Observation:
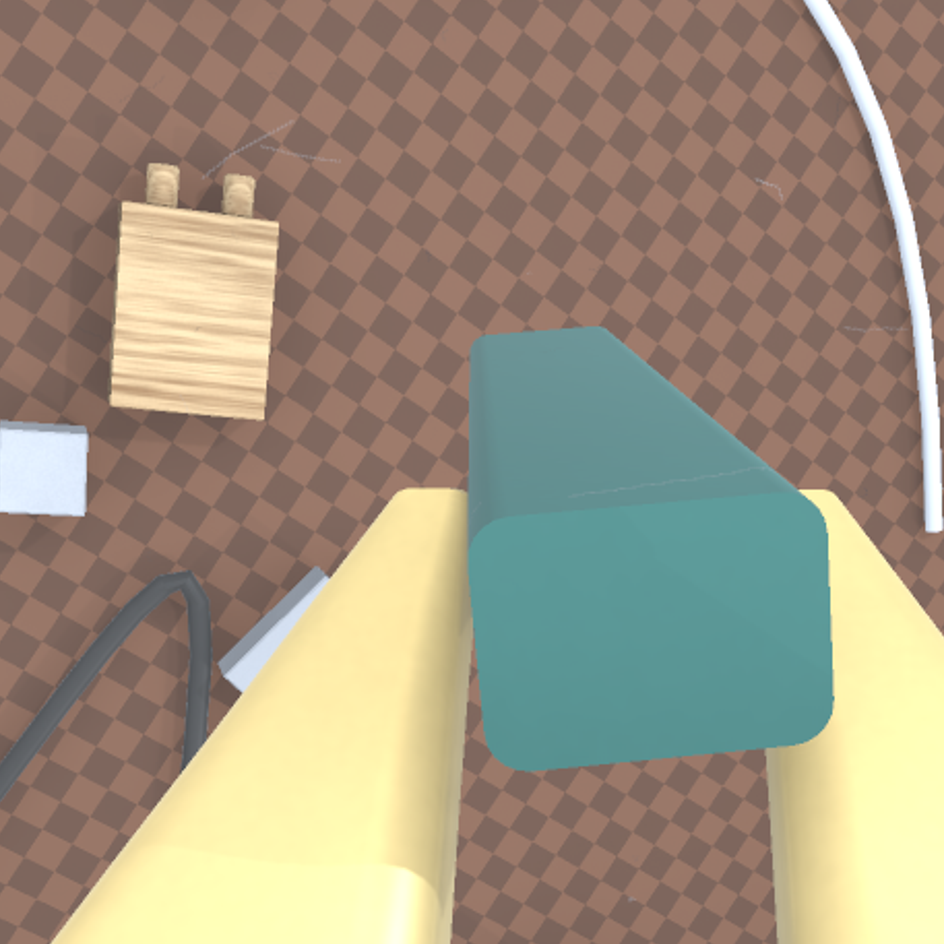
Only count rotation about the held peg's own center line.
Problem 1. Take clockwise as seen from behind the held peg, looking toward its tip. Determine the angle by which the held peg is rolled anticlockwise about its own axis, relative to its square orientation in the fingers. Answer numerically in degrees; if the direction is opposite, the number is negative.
4
